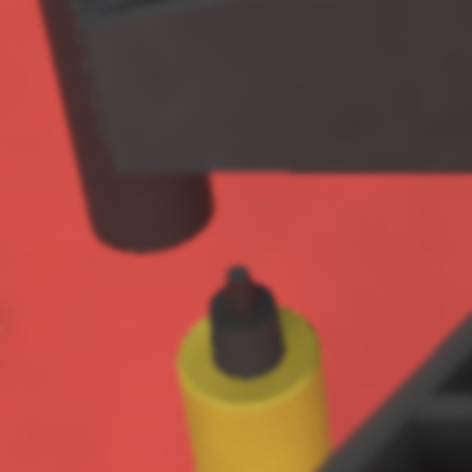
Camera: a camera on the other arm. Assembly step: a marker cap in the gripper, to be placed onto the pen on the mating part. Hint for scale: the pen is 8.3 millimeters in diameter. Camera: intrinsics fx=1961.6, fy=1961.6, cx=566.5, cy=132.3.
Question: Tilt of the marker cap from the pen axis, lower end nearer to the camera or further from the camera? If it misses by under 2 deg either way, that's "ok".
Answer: Nearer
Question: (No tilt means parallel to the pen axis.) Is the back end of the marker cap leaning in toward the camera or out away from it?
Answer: away
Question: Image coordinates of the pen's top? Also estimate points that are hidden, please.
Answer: (237, 273)
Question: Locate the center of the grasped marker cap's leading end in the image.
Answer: (153, 214)
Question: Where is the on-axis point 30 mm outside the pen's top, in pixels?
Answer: (207, 61)
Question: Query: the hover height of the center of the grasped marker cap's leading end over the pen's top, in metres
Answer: 0.012
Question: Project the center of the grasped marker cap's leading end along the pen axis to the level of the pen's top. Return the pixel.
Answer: (167, 292)
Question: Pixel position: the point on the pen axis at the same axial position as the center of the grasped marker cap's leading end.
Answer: (226, 195)
